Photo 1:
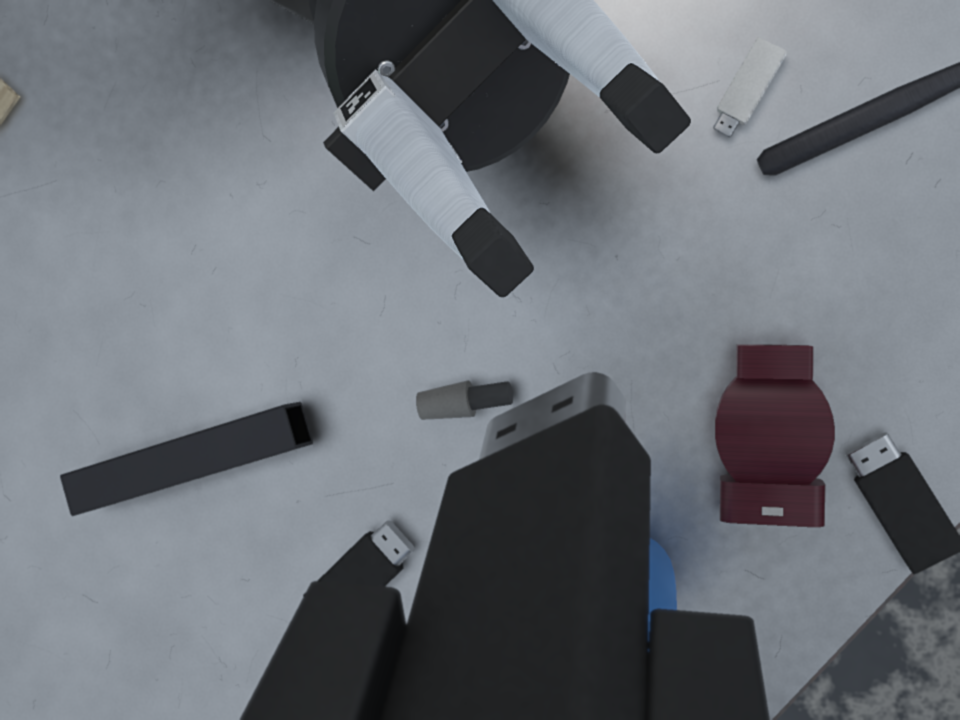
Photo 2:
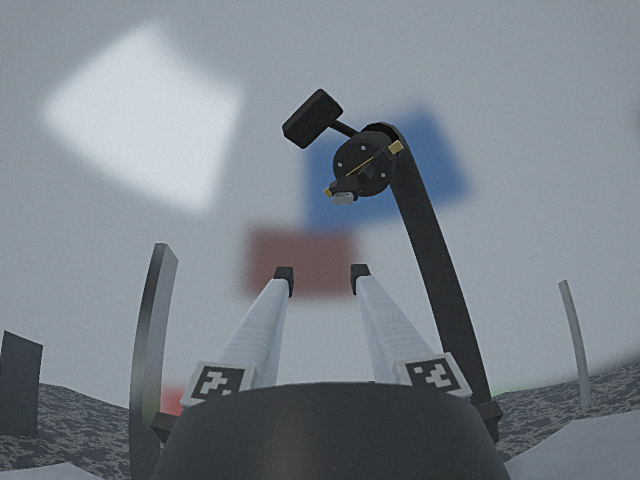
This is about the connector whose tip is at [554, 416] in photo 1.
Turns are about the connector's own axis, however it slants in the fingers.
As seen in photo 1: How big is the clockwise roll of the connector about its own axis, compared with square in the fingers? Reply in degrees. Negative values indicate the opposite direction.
-30.8
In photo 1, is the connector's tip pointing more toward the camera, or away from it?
Away
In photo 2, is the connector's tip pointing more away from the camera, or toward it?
Toward
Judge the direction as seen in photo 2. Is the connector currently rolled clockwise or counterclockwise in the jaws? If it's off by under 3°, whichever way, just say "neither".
Clockwise
